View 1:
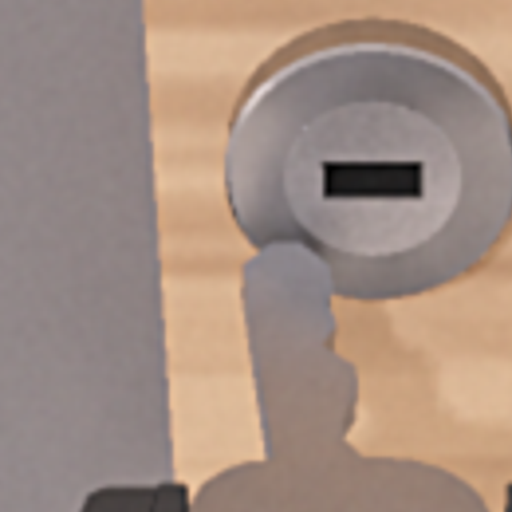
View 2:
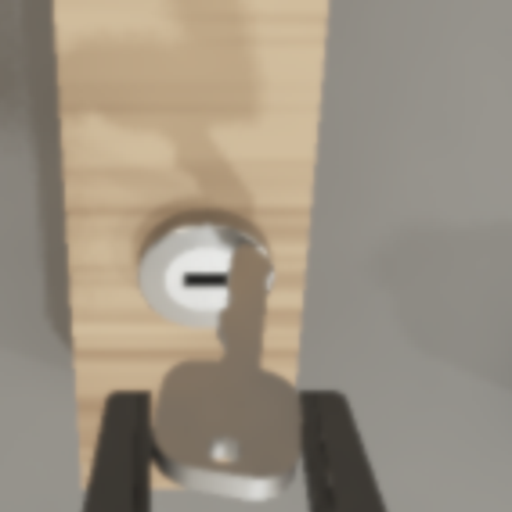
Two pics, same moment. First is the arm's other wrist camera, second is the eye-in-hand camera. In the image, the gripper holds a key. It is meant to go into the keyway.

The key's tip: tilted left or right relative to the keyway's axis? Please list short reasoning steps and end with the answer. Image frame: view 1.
Tip at (284, 258)
20 mm back along its center line: (315, 420)
If it were straight, that would be at (272, 419)
The difference has a component of 43.3 px right
At about 15.17 px/mm, that's 43.3 / 15.17 = 2.9 mm
Its back end leans asin(2.9 / 20) = 8° that way, so its tip points left
=> Left

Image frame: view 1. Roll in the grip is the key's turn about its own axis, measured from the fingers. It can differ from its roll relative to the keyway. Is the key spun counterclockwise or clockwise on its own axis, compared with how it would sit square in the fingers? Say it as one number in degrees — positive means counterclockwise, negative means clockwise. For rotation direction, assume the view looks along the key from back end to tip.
-5

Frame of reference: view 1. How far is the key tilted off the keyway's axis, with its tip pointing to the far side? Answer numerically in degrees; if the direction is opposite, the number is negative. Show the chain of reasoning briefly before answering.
Tip at (284, 258)
20 mm back along its center line: (315, 420)
If it were straight, that would be at (272, 419)
The difference has a component of 0.5 px to the far side
At about 12.23 px/mm, that's 0.5 / 12.23 = 0.0 mm
Its back end leans asin(0.0 / 20) = 0° that way
=> 0

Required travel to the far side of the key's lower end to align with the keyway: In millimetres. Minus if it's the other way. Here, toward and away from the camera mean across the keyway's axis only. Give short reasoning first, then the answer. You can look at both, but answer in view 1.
View 1: tip at (284, 258), keyway at (372, 179)
View 2: tip at (248, 251), keyway at (205, 279)
Let g be the gap along the axis, d the offset away from view 1's camera, and s the offset to the right in view 1
s ≈ -6.2 mm
In view 1 it looks 5.9 mm out along the axis: 0.5 g + 0.87 d + 0.04 s = 5.9
In view 2 it looks -4.0 mm out along the axis: 0.65 g - 0.75 d - 0.08 s = -4.0
Solving: g = 0.7 mm, d = 6.6 mm
=> -6.6

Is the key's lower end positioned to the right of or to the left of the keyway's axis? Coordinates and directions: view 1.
Left
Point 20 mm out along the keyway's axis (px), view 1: (370, 333)
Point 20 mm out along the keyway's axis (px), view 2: (210, 371)
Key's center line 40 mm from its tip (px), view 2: (224, 451)
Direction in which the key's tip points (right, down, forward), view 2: [0.14, -0.51, 0.85]
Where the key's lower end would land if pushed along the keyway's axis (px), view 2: (248, 248)
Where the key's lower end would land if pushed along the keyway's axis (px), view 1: (285, 253)

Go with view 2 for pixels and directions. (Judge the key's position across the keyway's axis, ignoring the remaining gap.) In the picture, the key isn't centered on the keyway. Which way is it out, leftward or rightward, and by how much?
Rightward, 7.0 mm

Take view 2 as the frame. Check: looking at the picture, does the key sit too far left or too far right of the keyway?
Too far right
